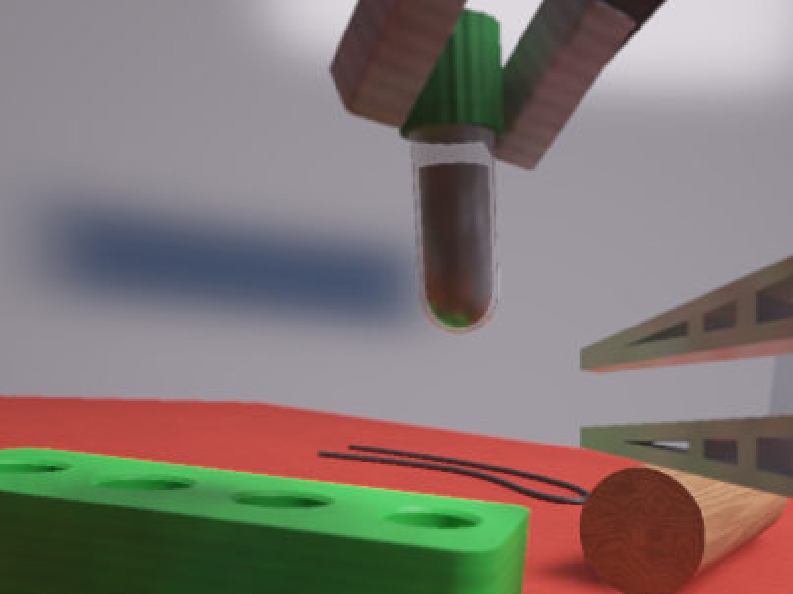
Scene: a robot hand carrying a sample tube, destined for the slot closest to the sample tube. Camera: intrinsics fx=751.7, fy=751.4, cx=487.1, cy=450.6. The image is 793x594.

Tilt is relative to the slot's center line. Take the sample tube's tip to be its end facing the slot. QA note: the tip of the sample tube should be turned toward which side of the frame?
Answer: Left

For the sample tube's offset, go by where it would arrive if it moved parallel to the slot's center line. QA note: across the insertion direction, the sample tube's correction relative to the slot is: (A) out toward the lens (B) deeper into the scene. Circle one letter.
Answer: B

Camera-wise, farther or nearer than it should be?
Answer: Nearer

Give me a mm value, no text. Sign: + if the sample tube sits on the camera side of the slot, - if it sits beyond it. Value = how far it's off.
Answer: 3.7

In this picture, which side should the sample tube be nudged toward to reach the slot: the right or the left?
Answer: It should be nudged toward the left.

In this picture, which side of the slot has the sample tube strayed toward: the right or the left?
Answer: It has strayed toward the right.

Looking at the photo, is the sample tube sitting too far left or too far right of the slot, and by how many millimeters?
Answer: Too far right, 2.3 mm

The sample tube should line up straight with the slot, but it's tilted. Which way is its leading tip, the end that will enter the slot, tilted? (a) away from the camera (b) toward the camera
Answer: a

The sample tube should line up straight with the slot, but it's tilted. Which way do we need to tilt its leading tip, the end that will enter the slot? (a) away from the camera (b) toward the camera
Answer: b

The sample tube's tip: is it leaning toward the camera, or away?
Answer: away
